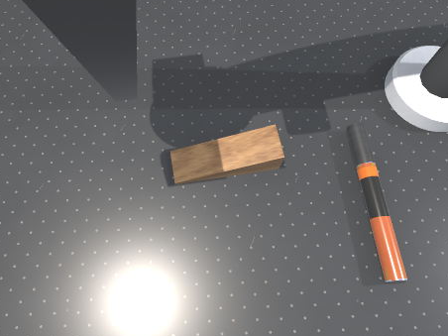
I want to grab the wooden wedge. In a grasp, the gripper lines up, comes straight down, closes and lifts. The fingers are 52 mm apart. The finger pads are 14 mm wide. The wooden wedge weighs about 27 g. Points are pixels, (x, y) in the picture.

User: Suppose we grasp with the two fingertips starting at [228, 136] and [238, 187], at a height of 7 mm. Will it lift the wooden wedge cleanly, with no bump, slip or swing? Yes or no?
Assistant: Yes
